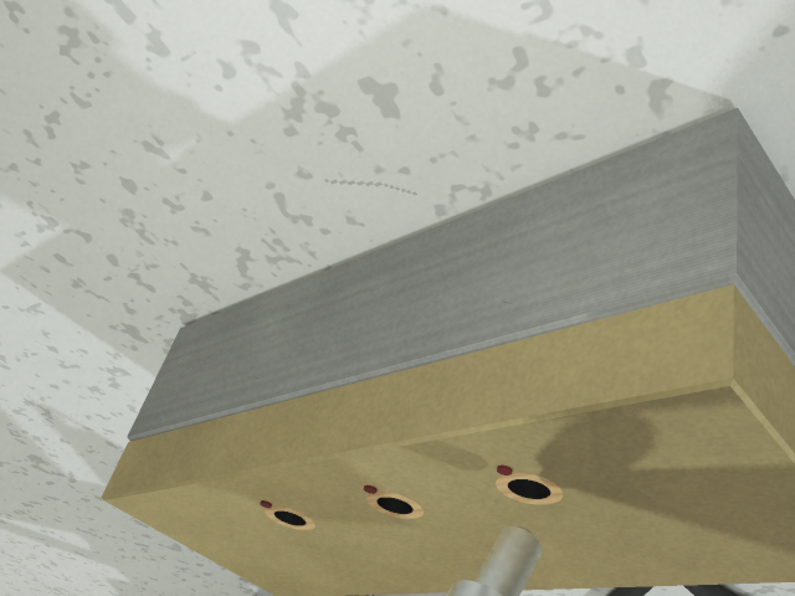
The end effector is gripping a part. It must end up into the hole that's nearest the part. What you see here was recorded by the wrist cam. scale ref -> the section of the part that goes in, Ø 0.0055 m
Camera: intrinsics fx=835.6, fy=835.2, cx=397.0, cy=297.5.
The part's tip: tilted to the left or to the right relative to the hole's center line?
Right

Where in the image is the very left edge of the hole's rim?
x=507, y=484

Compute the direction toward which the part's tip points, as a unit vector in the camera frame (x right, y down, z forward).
[0.50, -0.57, 0.64]

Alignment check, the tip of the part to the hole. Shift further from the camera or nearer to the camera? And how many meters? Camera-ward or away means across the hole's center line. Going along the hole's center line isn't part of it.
0.0023 m further

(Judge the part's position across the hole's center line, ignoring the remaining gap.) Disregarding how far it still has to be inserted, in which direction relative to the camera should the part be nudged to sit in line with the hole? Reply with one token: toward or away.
away

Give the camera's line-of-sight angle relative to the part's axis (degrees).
58

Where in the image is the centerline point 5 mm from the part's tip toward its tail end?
x=507, y=567

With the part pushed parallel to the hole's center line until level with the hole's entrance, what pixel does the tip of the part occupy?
x=533, y=482

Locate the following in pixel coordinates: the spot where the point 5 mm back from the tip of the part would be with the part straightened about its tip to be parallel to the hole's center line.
x=518, y=575

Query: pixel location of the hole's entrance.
x=529, y=489

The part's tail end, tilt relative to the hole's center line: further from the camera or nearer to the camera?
Nearer

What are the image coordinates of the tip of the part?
x=524, y=536

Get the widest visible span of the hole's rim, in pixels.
44

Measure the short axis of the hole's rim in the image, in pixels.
19

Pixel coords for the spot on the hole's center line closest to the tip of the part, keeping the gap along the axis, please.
x=520, y=543

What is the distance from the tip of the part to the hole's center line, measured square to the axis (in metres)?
0.0023
